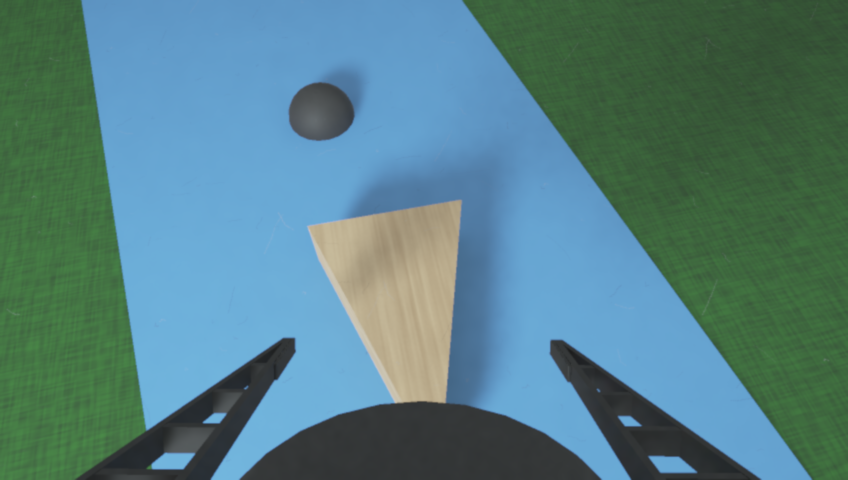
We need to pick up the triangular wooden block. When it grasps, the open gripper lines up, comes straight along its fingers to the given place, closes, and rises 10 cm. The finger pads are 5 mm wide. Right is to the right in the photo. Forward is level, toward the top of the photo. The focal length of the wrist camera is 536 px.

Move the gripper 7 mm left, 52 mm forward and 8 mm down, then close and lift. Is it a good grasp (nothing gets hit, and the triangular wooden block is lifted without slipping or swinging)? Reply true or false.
false

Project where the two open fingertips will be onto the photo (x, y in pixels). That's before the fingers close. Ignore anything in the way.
[299, 219] and [510, 221]

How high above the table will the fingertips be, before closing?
36 mm
